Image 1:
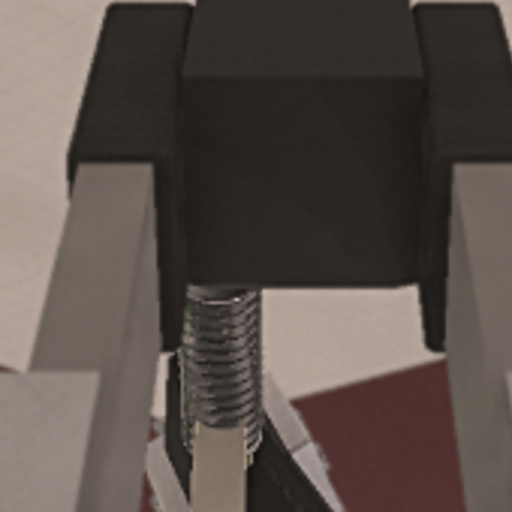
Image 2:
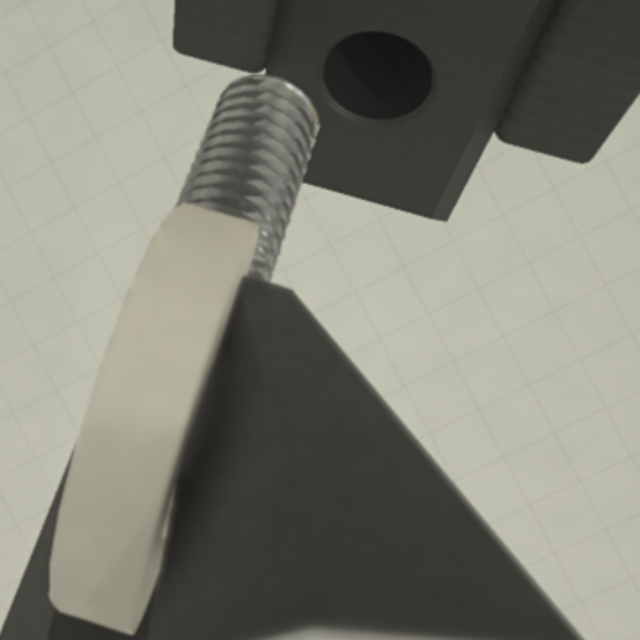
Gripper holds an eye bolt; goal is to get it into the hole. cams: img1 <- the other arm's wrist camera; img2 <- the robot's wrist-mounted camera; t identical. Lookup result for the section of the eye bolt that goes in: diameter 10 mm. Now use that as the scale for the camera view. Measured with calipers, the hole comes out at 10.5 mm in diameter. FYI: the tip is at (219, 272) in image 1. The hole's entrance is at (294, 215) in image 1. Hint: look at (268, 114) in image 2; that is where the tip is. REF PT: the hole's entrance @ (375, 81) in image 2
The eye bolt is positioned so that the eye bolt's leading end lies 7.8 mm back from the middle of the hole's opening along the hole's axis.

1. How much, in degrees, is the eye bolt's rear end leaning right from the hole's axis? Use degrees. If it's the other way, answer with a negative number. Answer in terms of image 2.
0
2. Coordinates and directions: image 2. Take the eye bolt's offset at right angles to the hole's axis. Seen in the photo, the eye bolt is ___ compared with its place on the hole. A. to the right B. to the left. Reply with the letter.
B
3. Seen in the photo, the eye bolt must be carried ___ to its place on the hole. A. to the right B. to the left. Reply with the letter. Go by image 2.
A
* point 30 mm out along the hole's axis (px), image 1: (294, 431)
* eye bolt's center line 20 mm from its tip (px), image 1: (222, 415)
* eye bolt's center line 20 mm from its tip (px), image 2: (208, 281)
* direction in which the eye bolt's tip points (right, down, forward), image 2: [0.29, -0.84, 0.46]
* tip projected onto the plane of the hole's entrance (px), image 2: (288, 58)
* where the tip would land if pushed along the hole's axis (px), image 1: (218, 214)
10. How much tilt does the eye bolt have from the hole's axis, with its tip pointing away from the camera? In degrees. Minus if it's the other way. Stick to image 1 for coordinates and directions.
0
